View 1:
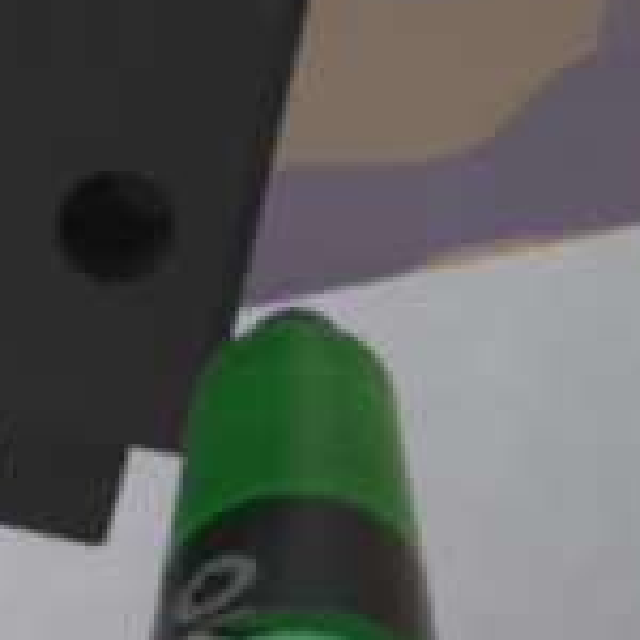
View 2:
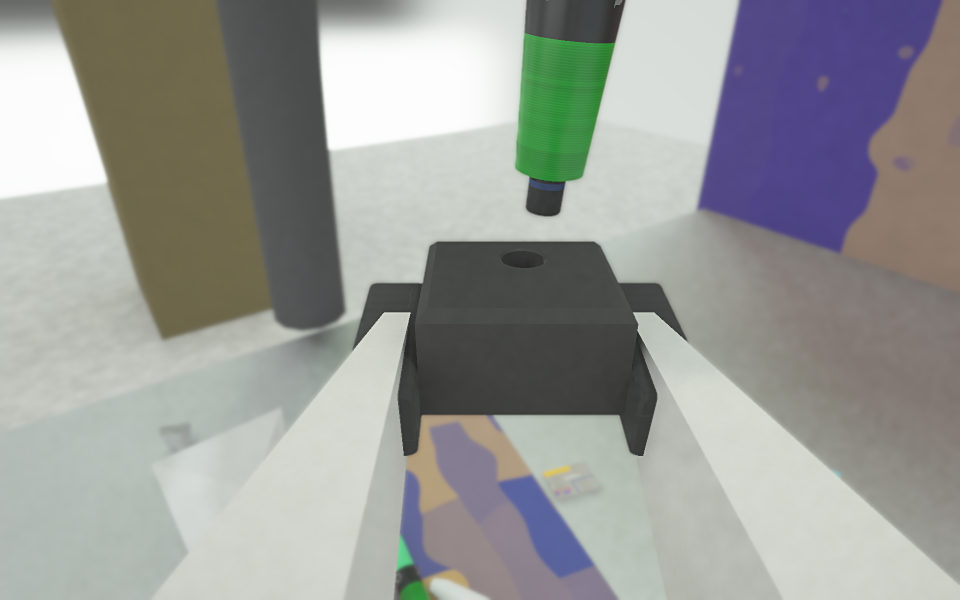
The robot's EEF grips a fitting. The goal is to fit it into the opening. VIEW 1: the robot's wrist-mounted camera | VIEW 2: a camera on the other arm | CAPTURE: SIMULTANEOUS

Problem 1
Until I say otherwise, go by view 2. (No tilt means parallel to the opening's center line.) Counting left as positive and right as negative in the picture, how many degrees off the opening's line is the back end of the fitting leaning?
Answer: -5.1°

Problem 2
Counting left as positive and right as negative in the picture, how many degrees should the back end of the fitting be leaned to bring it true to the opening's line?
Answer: 5.1°

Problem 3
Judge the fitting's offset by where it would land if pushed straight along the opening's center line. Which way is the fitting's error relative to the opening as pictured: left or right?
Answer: Right

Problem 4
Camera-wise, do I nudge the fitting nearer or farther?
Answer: nearer
